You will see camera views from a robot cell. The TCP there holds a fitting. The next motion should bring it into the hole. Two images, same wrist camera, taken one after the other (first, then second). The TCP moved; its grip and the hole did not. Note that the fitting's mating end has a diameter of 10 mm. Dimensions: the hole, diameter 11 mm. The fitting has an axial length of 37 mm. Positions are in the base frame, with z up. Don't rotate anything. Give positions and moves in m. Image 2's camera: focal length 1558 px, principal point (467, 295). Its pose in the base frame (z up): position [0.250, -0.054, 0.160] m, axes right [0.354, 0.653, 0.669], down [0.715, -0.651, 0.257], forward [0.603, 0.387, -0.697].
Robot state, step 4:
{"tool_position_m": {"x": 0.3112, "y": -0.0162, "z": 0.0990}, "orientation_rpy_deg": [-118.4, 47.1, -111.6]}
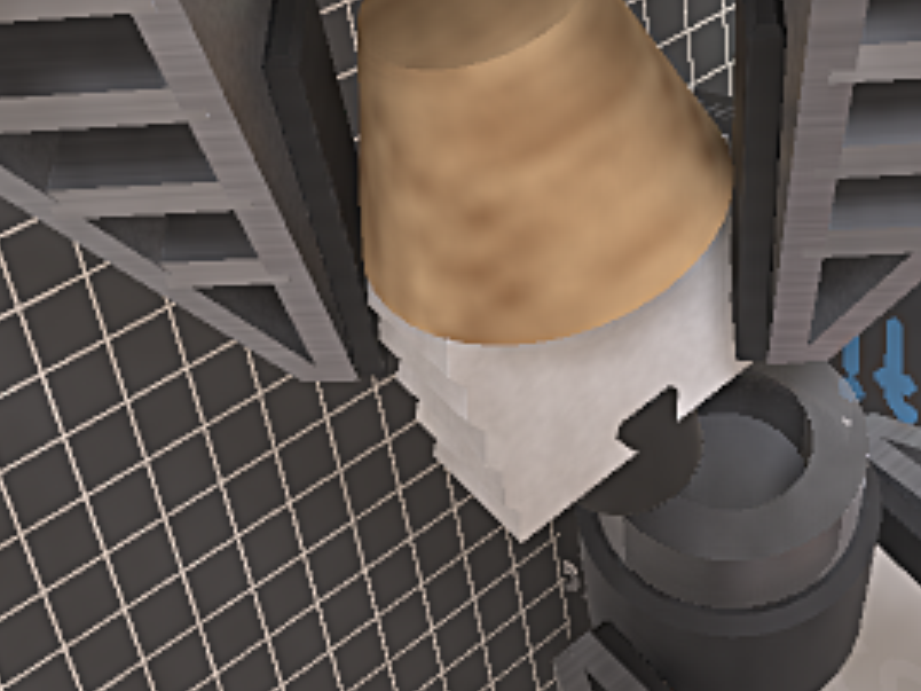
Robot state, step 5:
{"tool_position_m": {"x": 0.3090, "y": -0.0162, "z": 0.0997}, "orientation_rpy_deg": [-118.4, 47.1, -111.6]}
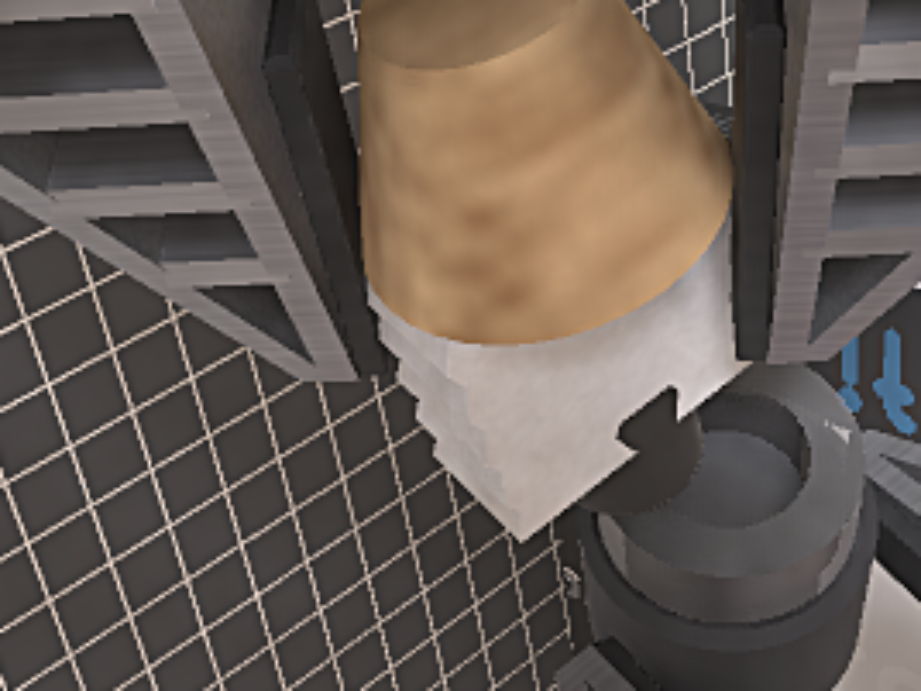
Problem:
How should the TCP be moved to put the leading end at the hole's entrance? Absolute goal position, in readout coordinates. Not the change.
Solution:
{"x": 0.3143, "y": -0.0102, "z": 0.1017}

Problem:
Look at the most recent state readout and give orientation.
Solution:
[-118.4, 47.1, -111.6]

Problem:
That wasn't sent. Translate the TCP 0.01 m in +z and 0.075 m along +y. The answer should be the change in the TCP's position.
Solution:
{"x": 0.0000, "y": 0.0750, "z": 0.0100}
